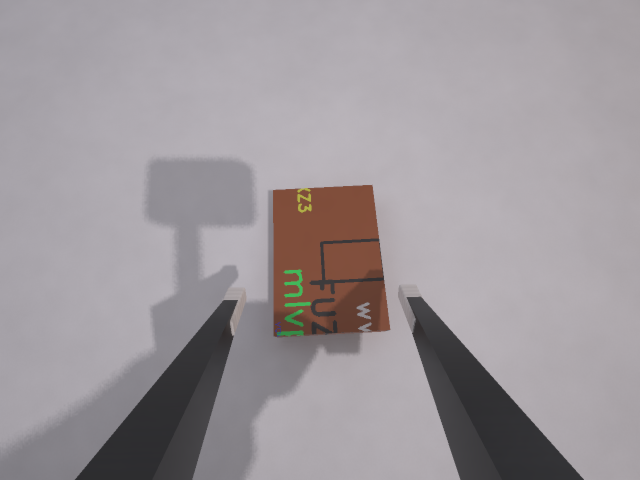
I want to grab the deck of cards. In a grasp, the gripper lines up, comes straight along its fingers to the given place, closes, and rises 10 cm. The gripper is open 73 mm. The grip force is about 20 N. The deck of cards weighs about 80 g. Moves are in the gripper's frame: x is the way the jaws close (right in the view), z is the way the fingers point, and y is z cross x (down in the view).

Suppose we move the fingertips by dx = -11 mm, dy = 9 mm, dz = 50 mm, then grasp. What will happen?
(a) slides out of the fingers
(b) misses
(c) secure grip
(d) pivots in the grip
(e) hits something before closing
e
